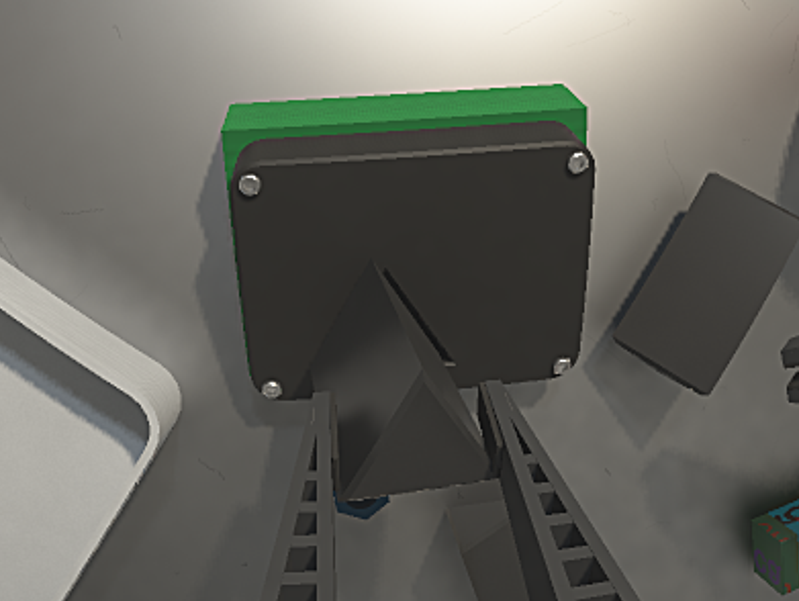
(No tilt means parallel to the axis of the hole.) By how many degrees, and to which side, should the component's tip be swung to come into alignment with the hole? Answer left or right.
7 degrees, right
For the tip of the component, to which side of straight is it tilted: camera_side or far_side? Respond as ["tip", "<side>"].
["tip", "far_side"]
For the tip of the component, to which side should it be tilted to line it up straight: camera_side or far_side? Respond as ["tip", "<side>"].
["tip", "camera_side"]
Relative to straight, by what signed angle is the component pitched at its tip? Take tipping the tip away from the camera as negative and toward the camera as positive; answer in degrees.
-5°
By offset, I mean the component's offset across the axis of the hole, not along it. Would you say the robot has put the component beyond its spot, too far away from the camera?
No
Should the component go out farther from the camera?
Yes
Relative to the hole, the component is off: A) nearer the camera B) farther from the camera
A
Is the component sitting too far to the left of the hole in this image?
Yes
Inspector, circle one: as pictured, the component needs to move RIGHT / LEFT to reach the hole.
Right
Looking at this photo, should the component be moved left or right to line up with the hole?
It should be moved right.
